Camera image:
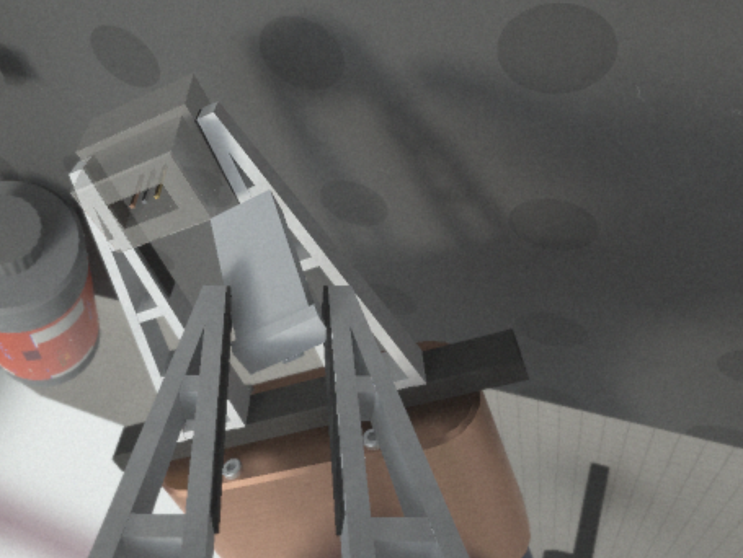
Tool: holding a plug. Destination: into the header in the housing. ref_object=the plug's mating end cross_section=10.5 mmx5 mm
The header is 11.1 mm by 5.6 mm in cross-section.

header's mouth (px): (142, 207)
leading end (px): (246, 213)
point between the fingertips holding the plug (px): (276, 298)
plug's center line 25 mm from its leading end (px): (278, 330)
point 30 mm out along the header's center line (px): (102, 338)
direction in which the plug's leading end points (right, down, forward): [-0.17, -0.69, 0.70]
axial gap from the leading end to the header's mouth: 5.2 mm
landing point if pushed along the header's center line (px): (248, 194)
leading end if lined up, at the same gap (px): (136, 225)
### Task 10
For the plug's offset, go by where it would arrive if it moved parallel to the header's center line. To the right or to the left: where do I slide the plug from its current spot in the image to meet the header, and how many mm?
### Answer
To the left, 16.7 mm
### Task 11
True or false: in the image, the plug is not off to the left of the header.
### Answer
True
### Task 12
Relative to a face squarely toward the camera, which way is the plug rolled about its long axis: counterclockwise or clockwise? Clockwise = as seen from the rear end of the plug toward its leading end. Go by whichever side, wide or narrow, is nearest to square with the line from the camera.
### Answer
counterclockwise
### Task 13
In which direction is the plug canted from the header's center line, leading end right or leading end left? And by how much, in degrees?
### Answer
left, 14°
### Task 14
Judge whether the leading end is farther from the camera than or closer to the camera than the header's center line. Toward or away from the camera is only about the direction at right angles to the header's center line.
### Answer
closer
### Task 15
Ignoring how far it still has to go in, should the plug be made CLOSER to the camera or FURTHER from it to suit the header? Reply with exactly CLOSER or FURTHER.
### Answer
FURTHER
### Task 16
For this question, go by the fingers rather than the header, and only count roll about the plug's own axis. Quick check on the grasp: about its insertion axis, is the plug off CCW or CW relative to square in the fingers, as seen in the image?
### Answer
CCW
